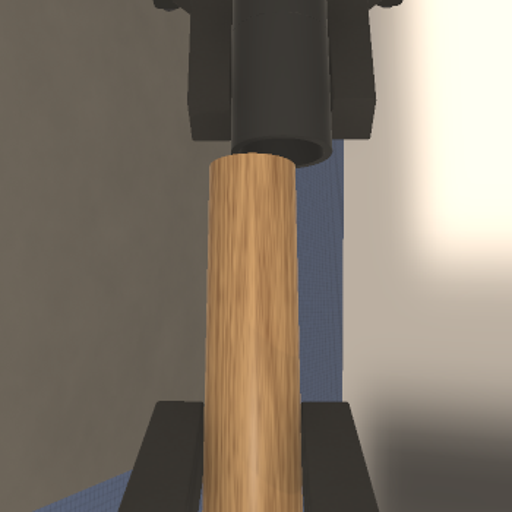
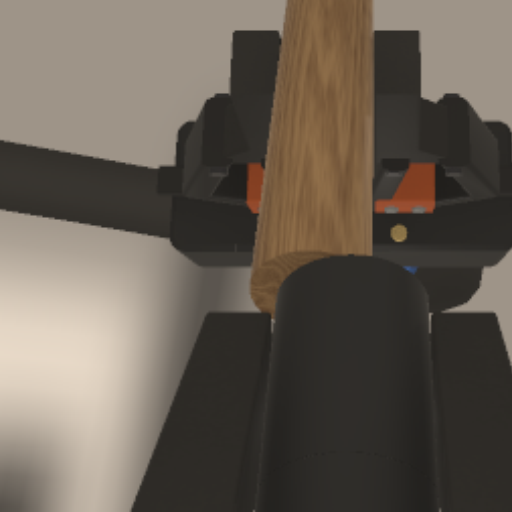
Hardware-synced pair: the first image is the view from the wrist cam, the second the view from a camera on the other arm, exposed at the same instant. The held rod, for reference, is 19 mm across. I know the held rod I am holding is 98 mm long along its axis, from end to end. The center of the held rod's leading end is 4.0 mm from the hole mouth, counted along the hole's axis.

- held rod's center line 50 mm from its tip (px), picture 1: (252, 407)
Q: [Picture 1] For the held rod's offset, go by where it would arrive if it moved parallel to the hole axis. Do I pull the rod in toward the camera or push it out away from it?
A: Push it out away from the camera, 2 mm.
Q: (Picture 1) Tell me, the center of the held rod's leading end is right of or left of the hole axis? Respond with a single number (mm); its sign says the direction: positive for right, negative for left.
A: -7
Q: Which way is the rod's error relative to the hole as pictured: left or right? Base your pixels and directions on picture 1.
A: Left
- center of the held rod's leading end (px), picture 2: (310, 291)
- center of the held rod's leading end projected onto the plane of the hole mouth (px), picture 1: (252, 150)
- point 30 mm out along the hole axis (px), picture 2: (355, 162)
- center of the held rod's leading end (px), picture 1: (252, 167)
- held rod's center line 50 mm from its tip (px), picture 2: (325, 81)
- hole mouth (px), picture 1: (281, 153)
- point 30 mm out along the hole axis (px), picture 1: (283, 287)
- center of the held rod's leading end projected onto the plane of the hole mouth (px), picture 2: (309, 313)
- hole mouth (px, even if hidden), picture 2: (352, 304)
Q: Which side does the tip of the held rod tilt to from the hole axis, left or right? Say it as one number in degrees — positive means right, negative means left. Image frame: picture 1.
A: 0
